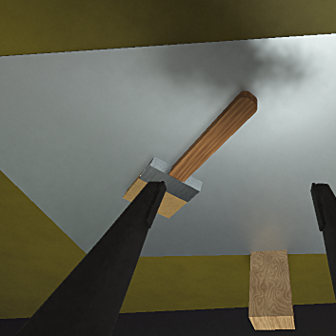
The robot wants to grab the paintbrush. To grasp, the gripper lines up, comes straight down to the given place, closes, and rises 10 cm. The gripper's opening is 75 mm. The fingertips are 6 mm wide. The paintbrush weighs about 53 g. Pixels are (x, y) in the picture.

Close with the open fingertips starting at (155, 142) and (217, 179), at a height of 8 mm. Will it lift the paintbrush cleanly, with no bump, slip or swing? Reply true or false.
true
